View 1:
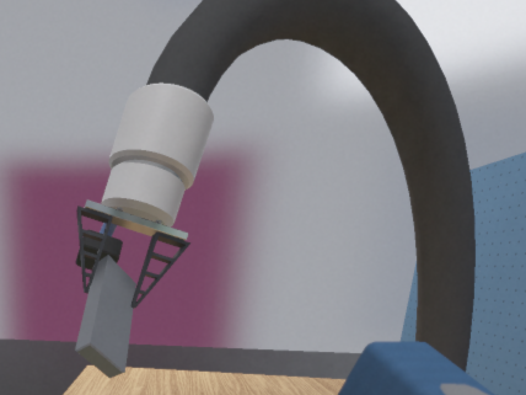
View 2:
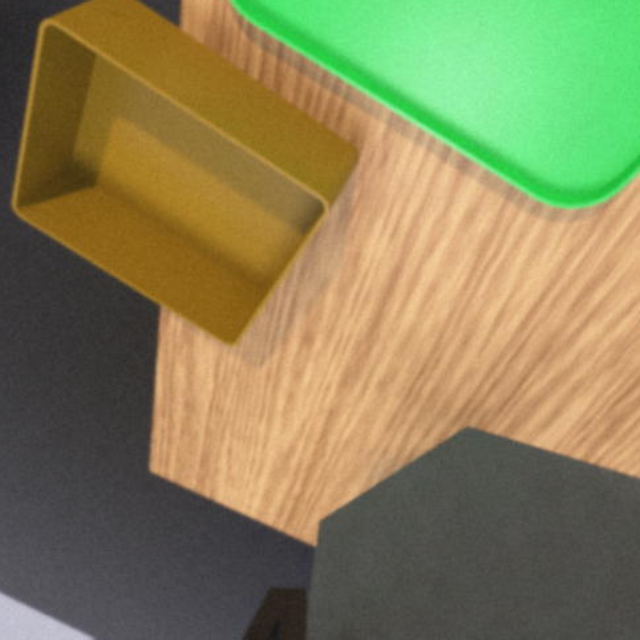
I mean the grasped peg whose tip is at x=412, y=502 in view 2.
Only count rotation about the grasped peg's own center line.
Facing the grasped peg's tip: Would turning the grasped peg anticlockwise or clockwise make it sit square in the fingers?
anticlockwise
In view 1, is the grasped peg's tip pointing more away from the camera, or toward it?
toward
